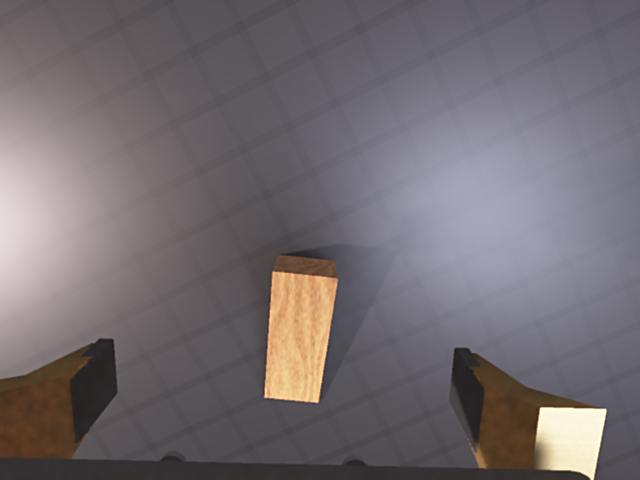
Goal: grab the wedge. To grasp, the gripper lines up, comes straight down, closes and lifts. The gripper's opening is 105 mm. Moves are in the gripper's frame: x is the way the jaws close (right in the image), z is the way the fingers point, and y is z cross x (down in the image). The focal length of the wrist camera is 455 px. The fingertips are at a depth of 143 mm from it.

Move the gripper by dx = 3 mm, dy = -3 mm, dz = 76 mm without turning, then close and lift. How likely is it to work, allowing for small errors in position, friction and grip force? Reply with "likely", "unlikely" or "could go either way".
likely
